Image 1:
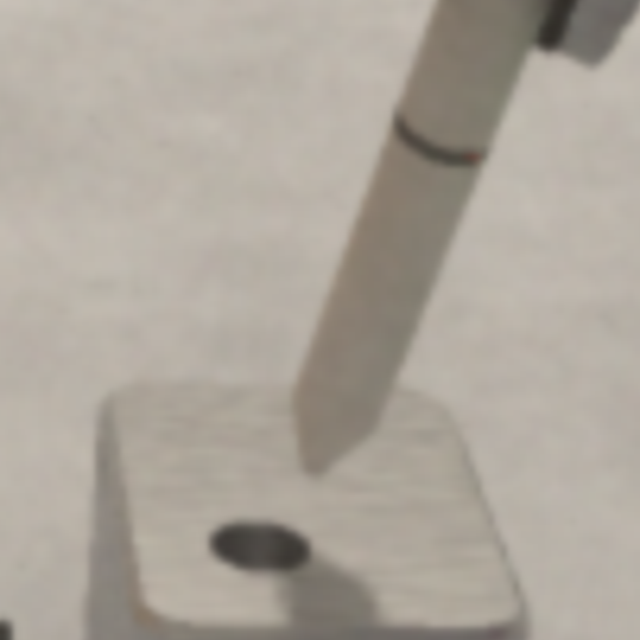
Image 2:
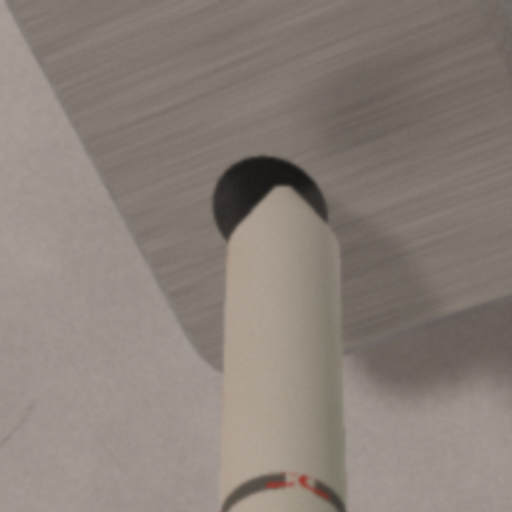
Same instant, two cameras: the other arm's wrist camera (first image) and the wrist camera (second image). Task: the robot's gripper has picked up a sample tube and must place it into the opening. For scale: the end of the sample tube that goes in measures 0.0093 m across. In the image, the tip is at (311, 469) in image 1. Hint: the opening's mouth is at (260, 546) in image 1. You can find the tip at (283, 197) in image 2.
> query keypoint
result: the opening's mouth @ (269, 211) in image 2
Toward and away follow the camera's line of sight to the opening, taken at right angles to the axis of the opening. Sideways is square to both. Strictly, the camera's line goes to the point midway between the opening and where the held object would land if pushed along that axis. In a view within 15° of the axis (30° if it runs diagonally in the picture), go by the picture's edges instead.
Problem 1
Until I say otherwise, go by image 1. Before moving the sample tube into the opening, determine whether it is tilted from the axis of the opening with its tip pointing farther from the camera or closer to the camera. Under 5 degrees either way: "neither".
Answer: farther
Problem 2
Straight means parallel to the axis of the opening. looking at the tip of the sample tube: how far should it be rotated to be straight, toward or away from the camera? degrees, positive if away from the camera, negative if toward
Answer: -12°
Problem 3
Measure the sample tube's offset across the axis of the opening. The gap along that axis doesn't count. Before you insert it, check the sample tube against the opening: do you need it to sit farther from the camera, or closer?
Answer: Closer
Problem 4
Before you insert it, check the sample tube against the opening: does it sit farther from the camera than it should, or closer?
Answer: Farther
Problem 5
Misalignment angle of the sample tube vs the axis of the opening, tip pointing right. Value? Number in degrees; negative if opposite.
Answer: -11
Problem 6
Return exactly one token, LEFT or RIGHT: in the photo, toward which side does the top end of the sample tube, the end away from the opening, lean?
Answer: RIGHT
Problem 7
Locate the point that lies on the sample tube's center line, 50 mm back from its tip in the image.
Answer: (470, 59)
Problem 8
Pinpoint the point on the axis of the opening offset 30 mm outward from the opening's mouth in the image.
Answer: (287, 276)
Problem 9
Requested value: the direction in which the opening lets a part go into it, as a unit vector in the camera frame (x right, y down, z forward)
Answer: [-0.11, 0.83, 0.54]
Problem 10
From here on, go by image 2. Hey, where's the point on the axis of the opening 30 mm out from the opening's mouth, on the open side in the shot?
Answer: (174, 376)
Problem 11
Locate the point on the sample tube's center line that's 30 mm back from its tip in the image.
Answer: (283, 419)
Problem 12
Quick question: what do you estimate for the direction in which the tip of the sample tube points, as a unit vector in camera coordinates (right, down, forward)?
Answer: [0.00, -0.71, 0.71]
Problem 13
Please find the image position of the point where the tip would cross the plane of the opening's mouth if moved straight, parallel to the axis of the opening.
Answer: (303, 161)
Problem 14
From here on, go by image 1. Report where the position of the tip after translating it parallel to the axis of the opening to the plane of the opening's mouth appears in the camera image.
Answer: (304, 531)
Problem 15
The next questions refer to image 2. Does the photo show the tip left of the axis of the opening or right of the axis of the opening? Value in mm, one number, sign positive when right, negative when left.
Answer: 0.4
